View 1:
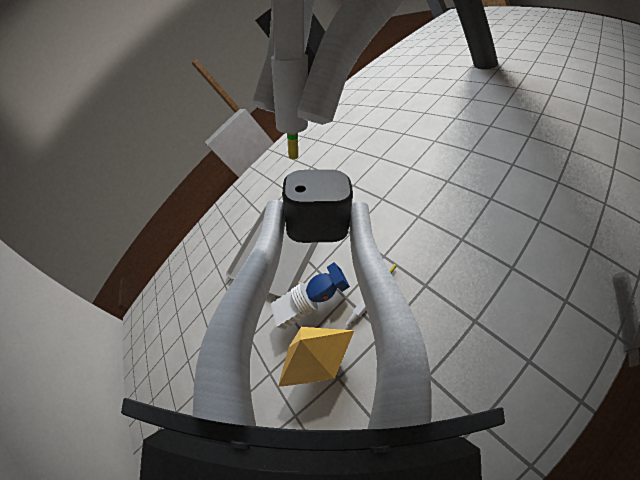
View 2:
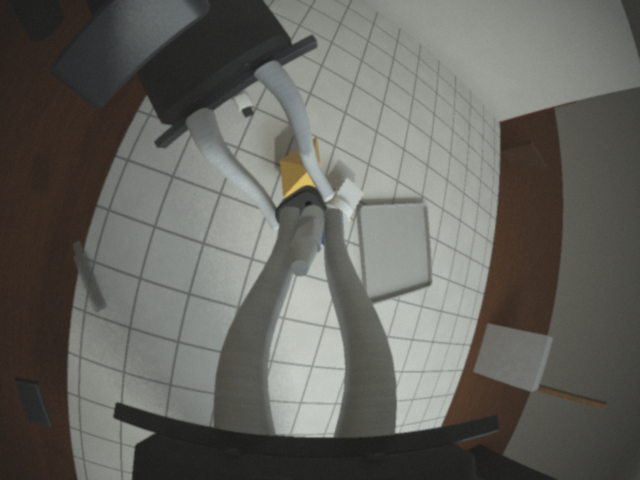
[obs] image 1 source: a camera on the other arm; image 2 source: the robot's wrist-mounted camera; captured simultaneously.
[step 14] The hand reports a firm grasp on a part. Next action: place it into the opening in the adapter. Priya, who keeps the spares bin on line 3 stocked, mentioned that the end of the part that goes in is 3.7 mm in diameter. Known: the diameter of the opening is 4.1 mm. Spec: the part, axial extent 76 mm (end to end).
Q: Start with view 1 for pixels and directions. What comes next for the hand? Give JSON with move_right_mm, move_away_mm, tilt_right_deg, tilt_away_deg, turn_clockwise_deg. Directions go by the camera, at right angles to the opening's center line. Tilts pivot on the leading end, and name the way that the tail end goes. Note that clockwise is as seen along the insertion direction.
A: {"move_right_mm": 2.0, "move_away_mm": -2.9, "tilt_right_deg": 0, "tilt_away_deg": 3, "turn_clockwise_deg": 0}
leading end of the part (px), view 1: (293, 156)
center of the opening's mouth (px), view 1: (300, 188)
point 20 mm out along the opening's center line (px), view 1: (298, 144)
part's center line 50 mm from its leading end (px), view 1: (288, 16)
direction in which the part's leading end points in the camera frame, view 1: [-0.02, 0.61, 0.79]
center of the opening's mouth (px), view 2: (308, 204)
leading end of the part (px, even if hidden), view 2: (314, 211)
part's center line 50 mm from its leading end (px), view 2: (307, 238)
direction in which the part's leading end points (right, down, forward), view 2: [0.02, -0.28, 0.96]
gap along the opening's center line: 13.1 mm
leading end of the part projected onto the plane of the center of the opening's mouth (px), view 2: (314, 206)
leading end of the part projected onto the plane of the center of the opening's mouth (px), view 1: (295, 184)
